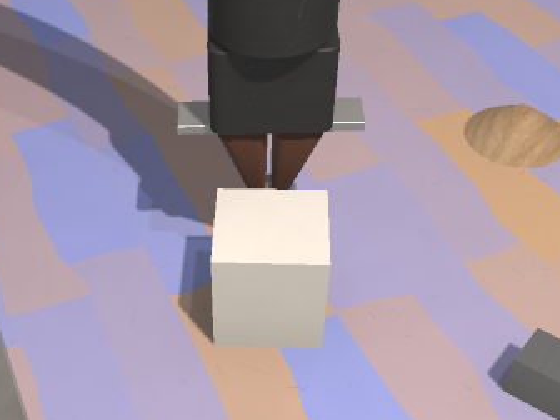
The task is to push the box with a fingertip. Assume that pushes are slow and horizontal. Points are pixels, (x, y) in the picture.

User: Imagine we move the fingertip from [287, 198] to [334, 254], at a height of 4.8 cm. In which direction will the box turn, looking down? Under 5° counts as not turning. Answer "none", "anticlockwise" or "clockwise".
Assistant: clockwise
